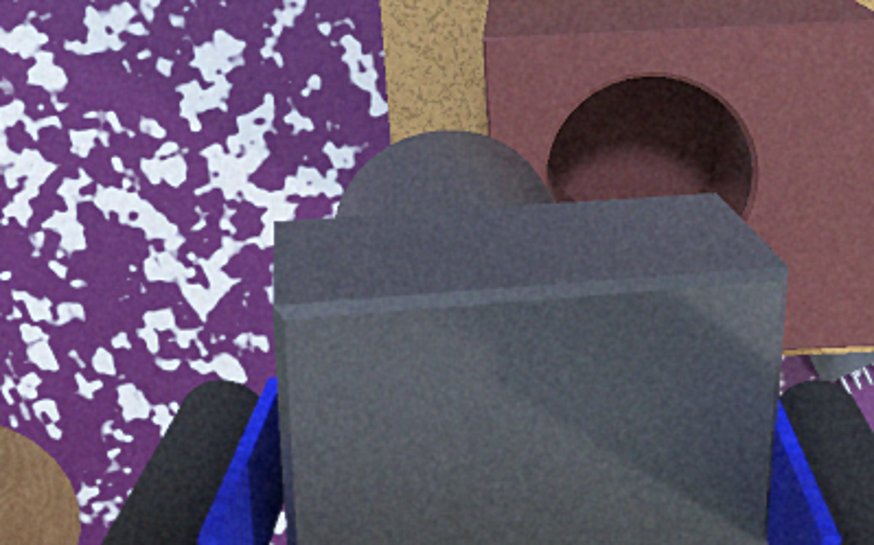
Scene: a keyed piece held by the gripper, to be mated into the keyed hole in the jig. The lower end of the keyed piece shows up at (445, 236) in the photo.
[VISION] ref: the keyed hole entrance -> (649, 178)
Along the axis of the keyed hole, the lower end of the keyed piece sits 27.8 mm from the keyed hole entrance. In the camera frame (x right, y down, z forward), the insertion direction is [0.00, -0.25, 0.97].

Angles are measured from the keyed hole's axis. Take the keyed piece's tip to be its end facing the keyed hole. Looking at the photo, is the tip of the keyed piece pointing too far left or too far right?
It's pointing too far left.
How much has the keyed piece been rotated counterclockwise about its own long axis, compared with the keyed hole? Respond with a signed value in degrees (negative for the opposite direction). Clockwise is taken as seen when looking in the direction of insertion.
-3
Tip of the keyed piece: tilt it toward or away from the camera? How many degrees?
Away, 3°
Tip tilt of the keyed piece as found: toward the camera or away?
As found, the tip is tilted 3° toward the camera.
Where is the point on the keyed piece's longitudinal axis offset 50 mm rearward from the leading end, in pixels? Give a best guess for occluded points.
(499, 397)
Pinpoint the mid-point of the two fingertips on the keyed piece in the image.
(519, 433)
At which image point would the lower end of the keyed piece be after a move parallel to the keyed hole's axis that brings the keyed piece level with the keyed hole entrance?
(454, 183)
